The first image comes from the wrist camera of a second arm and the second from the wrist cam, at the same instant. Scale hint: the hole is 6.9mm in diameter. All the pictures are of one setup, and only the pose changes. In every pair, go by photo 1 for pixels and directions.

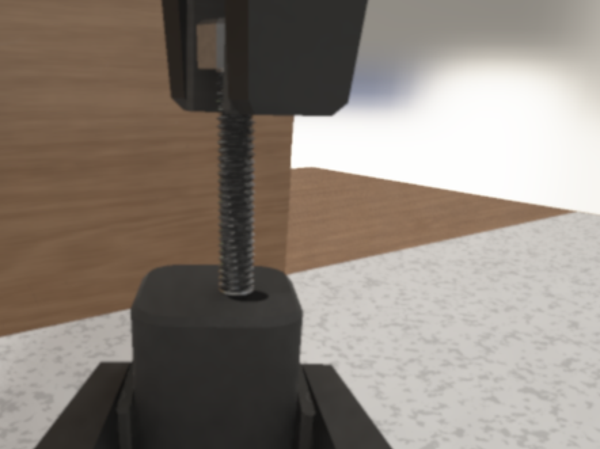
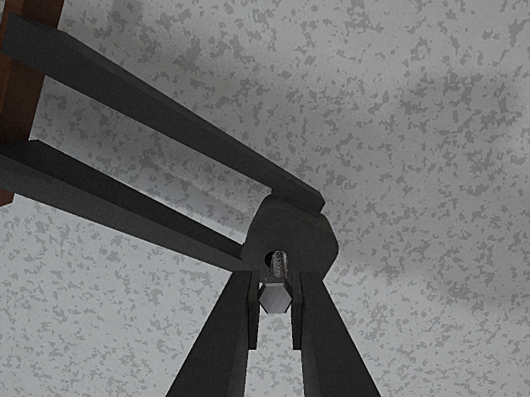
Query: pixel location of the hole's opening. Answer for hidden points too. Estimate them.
[247, 295]

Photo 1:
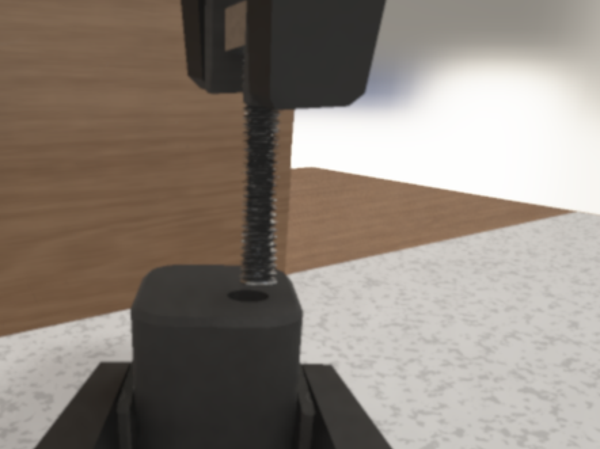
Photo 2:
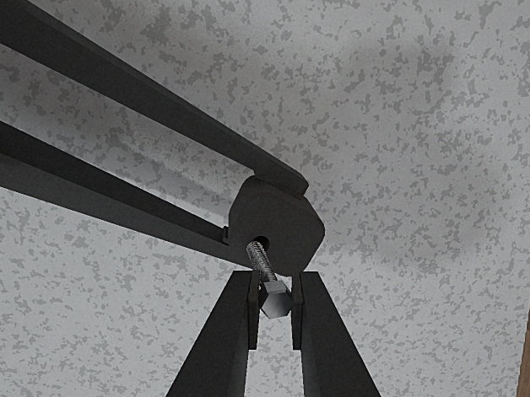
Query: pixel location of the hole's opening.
[247, 295]

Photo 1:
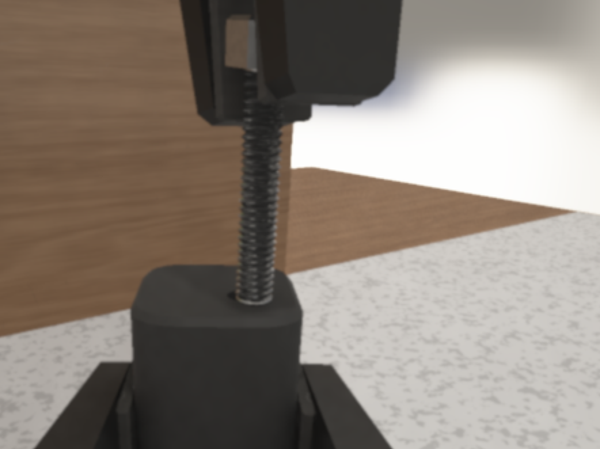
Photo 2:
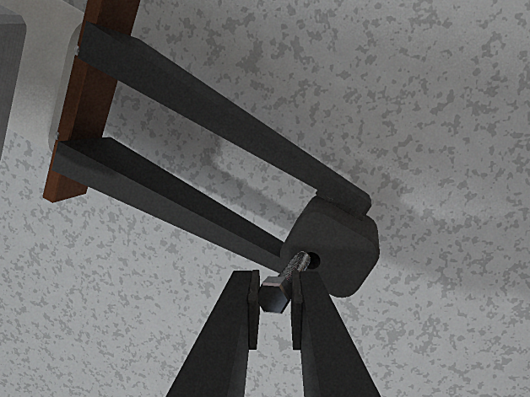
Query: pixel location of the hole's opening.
[247, 295]

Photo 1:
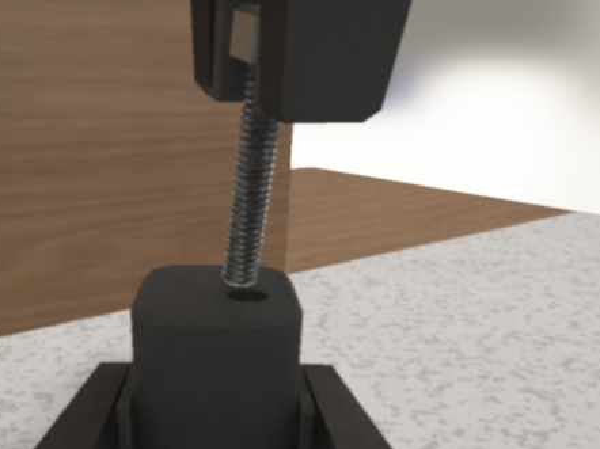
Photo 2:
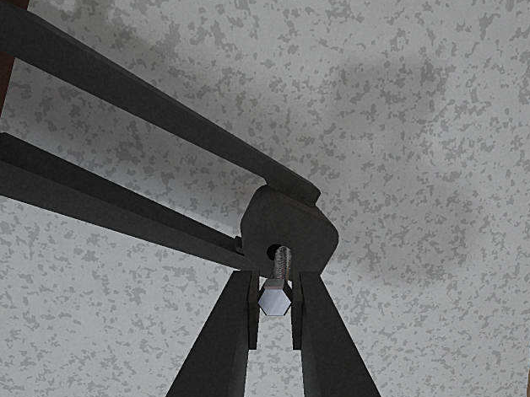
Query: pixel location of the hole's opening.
[247, 295]

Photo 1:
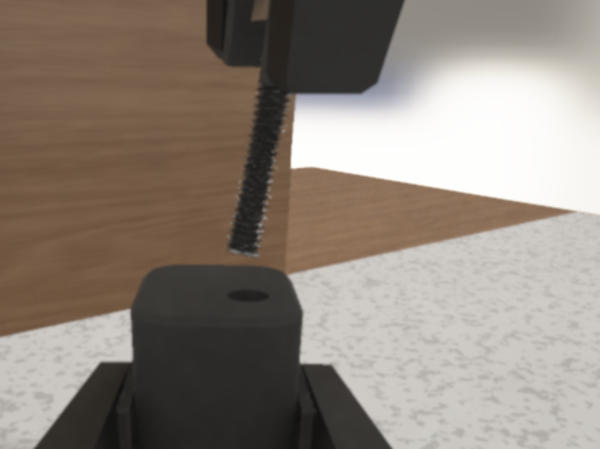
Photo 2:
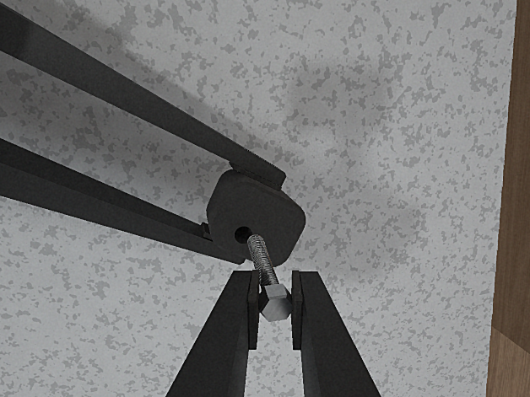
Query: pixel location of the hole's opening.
[247, 295]
